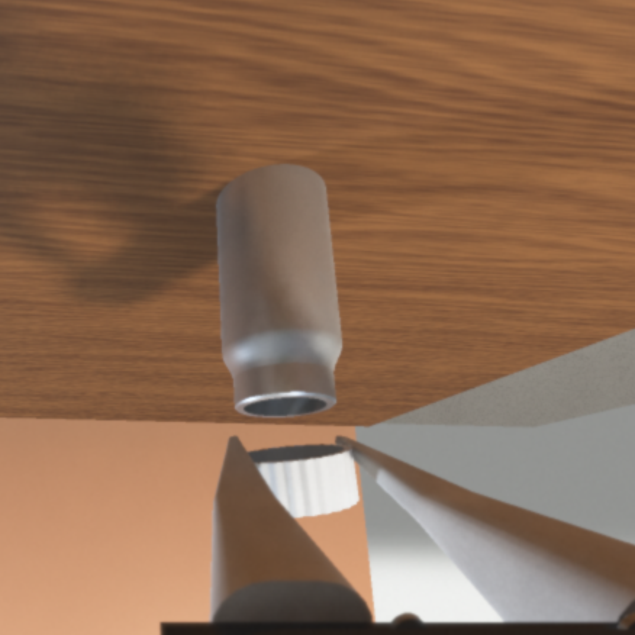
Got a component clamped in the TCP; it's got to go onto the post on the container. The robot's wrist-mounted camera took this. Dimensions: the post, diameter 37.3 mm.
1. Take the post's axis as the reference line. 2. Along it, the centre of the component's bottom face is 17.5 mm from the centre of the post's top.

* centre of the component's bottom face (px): (287, 453)
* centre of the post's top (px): (284, 407)
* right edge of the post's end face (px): (334, 404)
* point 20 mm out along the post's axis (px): (288, 459)
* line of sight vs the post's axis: 77°
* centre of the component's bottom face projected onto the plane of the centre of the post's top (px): (284, 407)
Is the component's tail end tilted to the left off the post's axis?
no
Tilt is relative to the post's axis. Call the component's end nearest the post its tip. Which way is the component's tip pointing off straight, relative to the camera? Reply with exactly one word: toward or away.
toward
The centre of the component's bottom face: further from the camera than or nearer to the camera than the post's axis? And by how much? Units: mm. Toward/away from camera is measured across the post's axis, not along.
Can't tell exactly from this view: probably between 6 mm nearer and 5 mm further. I'd look again from closer, or from another side.
